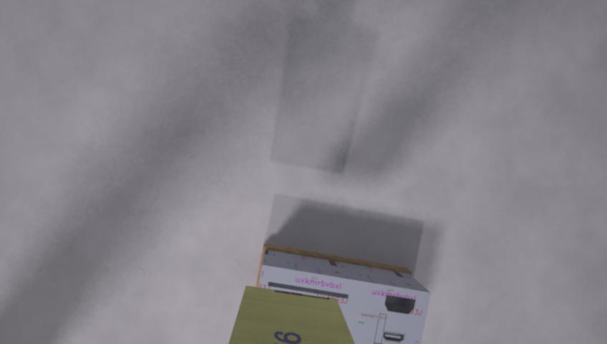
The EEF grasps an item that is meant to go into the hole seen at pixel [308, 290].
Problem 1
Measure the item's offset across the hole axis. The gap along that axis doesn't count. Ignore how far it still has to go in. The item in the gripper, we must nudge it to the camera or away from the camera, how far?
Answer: Away from the camera, 12.3 mm.
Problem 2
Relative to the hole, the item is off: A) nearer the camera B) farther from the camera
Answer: A
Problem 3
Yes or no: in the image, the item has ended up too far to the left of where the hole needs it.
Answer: Yes
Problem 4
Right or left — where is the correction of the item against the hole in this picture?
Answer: Right
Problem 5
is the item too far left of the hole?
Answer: yes
